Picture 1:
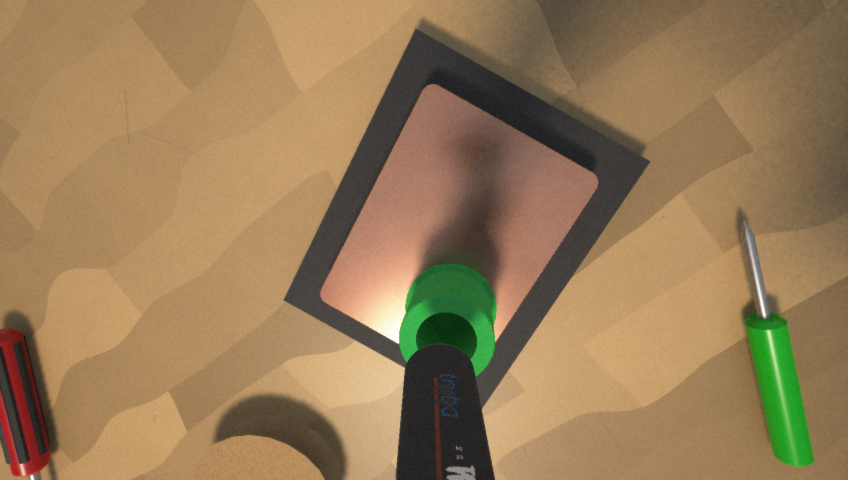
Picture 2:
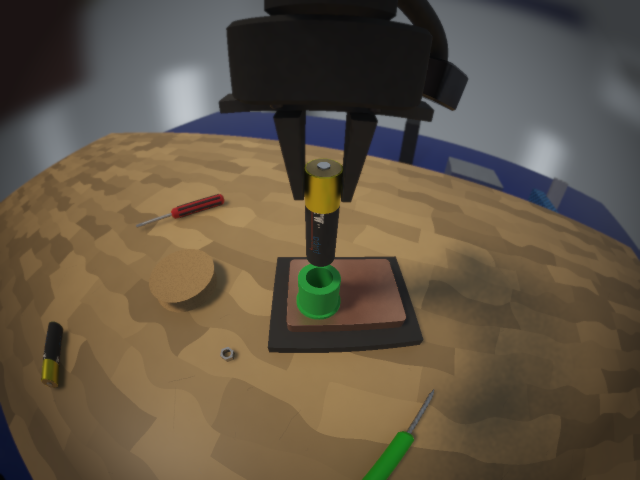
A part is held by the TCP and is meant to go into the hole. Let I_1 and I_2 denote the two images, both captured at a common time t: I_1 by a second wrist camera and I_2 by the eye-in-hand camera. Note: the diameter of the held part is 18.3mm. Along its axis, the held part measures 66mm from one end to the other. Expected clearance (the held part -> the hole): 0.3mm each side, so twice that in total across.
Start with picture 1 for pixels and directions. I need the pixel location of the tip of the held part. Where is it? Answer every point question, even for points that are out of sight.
[439, 373]
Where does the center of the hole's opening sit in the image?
[446, 341]
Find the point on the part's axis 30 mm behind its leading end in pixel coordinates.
[444, 467]
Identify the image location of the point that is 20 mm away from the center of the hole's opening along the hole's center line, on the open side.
[441, 375]
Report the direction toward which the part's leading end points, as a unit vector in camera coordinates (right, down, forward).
[0.00, -0.28, 0.96]
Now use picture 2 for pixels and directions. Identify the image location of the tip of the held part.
[320, 255]
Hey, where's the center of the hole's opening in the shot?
[319, 277]
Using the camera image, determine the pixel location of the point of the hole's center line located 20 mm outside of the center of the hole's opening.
[320, 256]
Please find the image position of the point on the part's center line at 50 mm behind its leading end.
[322, 192]
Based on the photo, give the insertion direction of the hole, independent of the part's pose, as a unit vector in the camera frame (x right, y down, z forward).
[-0.04, 0.79, 0.62]
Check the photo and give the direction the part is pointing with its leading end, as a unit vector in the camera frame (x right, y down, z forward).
[-0.03, 0.70, 0.72]
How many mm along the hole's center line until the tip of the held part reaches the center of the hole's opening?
20 mm
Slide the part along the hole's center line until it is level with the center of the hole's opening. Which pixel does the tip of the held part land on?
[319, 276]
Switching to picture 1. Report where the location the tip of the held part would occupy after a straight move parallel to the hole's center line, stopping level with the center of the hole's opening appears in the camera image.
[444, 339]
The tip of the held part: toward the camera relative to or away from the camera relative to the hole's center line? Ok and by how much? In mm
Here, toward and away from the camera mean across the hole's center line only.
0 mm
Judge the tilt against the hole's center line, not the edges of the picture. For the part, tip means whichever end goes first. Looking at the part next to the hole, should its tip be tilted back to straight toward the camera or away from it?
Its tip should be tilted back away from the camera.
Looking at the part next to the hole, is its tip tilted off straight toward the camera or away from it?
Its tip is tilted off toward the camera.
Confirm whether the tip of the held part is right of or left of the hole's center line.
left
